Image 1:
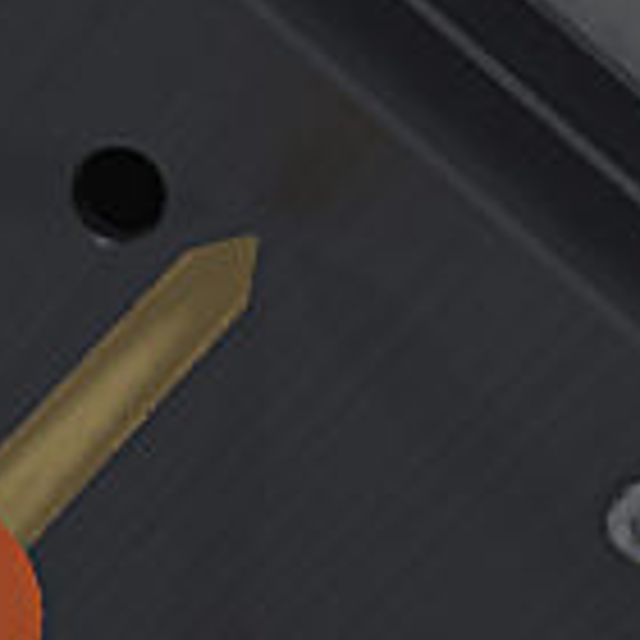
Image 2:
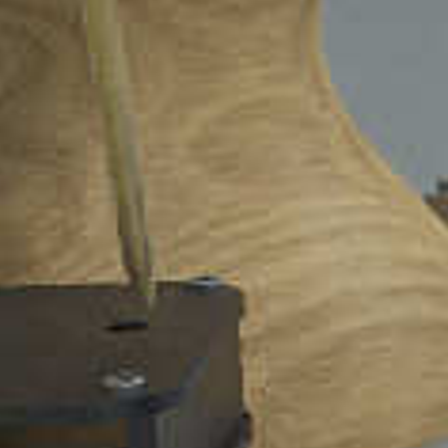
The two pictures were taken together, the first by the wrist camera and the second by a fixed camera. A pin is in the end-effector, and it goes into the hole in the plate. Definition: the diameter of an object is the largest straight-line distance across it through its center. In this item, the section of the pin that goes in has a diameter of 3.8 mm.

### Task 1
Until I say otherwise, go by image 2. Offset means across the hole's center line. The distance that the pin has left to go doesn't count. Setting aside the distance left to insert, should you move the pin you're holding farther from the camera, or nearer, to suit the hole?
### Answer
Farther

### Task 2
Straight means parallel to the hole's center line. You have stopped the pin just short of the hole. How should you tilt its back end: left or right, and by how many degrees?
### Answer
Right, 5°

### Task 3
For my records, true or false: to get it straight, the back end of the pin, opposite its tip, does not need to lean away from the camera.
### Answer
True

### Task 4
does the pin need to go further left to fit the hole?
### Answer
yes
